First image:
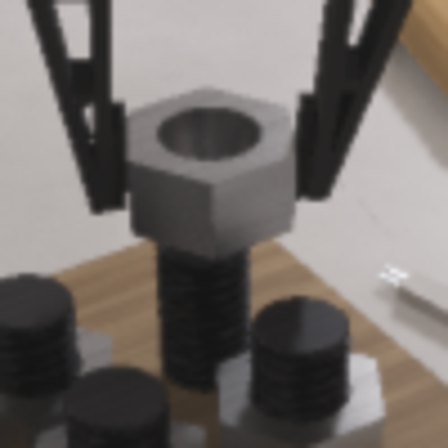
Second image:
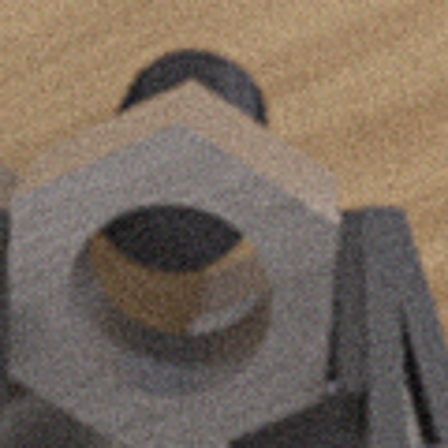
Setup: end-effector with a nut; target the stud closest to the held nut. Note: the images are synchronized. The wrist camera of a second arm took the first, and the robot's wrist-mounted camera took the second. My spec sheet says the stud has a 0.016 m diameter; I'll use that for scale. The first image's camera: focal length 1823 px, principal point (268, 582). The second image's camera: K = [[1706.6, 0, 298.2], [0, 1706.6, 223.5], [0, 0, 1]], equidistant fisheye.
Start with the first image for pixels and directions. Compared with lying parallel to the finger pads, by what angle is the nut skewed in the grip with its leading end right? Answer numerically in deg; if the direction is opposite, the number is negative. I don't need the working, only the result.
1
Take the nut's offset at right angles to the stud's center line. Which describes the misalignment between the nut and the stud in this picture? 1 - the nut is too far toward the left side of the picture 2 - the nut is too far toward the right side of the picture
2
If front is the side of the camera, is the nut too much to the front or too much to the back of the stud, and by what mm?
Too much to the front, 2.4 mm.
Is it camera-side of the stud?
Yes.
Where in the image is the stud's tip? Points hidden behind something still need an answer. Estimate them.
(202, 236)
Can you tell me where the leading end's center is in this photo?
(211, 209)
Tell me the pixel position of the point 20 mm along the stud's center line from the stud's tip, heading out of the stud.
(199, 127)
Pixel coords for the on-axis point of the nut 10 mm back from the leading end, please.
(210, 153)
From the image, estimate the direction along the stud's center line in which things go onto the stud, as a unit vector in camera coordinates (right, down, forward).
[0.00, 0.72, 0.69]
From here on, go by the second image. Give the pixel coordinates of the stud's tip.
(172, 194)
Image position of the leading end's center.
(182, 245)
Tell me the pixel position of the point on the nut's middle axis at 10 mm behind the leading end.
(172, 286)
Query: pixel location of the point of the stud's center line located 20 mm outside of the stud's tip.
(151, 271)
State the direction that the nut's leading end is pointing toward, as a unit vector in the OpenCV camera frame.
[0.01, -0.32, 0.95]
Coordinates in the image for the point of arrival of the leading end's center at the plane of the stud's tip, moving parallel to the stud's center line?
(188, 221)
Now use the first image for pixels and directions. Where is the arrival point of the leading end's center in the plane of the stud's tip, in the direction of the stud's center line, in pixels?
(212, 244)
